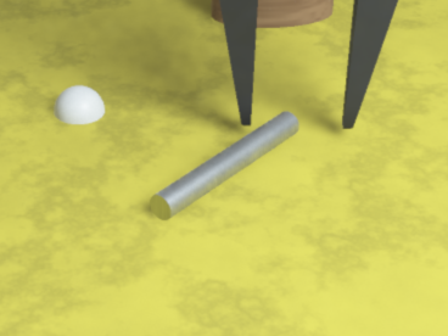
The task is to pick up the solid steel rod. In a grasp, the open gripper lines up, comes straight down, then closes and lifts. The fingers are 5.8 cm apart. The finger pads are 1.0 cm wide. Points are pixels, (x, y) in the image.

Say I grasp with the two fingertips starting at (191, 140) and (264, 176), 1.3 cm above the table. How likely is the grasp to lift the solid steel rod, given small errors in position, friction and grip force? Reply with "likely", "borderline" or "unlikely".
borderline
